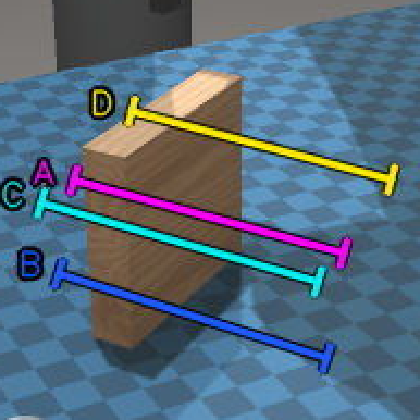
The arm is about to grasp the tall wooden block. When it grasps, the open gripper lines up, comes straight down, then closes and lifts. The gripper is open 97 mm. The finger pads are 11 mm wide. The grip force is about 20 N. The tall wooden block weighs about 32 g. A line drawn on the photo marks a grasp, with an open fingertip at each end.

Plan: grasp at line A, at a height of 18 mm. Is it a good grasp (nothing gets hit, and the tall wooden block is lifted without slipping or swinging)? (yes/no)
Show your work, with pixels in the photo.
Open fingertips: (73, 180) and (343, 253)
Way in: clear.
The fingers overlap it by 42 mm from their tips.
Width at the pads: 13 mm
Once gripped, the pads press on it head-on.
Weight: about 32 g
Center of mass: (168, 203), 18 mm horizontally from the middle of where it's gripped
The pads can hold that.
Answer: yes
